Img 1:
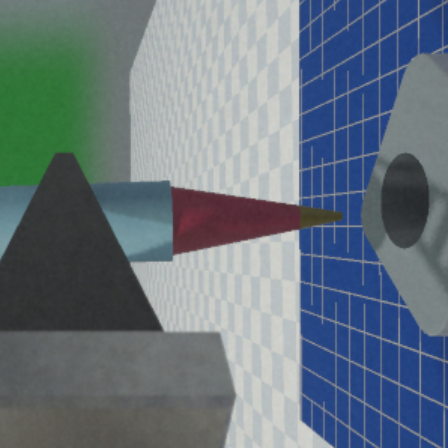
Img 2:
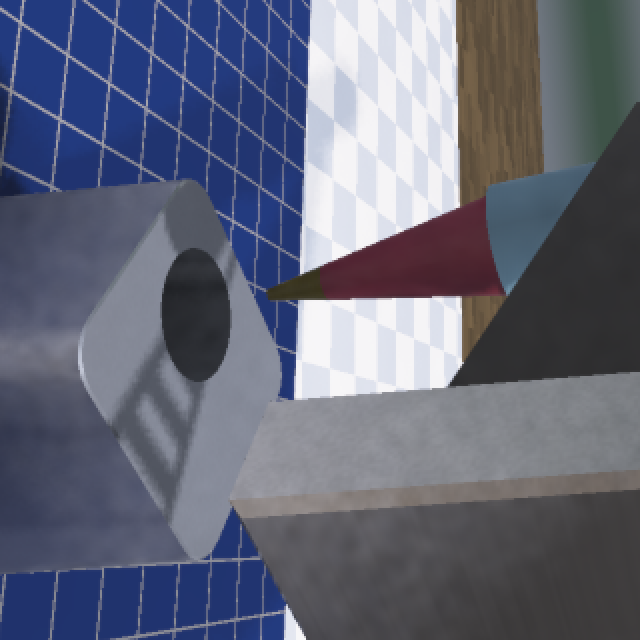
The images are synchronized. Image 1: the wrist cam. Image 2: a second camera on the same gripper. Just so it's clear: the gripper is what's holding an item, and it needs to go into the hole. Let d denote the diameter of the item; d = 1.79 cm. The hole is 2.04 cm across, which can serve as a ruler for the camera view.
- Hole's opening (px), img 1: (403, 200)
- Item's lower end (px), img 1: (341, 216)
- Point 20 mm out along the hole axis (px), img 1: (309, 200)
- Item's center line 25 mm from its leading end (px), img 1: (222, 219)
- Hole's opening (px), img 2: (198, 314)
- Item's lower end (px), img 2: (269, 294)
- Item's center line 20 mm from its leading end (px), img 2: (398, 266)
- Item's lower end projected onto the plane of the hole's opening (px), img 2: (187, 301)
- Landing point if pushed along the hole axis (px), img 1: (400, 216)
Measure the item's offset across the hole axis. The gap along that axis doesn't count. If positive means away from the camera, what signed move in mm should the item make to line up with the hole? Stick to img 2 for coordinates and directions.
+2.8 mm
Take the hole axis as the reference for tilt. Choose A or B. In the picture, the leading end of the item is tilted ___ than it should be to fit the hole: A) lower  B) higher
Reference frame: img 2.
A
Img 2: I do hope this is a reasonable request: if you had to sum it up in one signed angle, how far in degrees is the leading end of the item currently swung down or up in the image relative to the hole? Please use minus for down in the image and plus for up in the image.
-7.0°
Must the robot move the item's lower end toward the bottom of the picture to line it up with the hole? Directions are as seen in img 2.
Yes
